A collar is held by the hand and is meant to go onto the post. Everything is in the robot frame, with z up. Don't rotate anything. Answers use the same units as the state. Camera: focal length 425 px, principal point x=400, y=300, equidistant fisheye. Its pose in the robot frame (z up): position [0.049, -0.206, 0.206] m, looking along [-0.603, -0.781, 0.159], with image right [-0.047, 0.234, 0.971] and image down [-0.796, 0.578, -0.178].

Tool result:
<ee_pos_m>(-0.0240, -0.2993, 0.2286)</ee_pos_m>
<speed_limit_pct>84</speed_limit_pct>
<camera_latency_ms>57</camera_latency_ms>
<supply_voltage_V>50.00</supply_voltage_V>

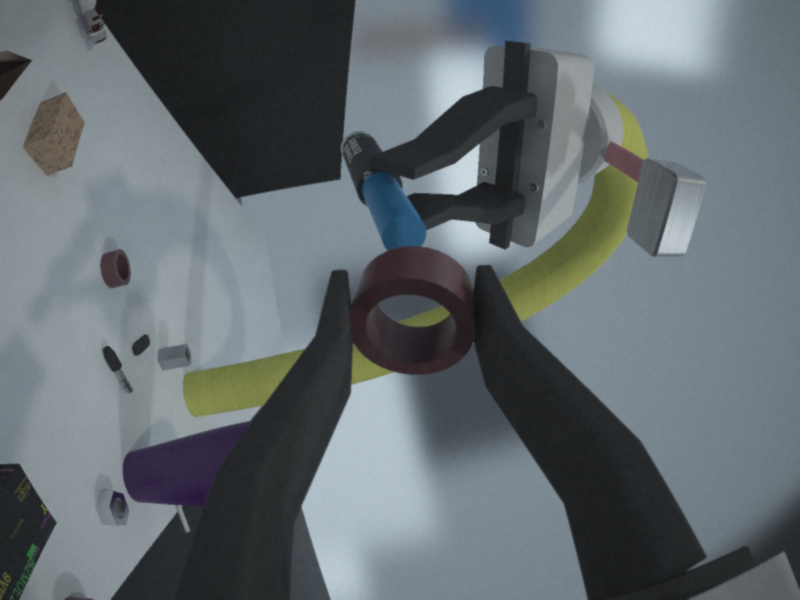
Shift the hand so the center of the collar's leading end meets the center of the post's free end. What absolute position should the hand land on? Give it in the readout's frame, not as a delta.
(-0.0123, -0.3148, 0.2296)
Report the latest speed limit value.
84%
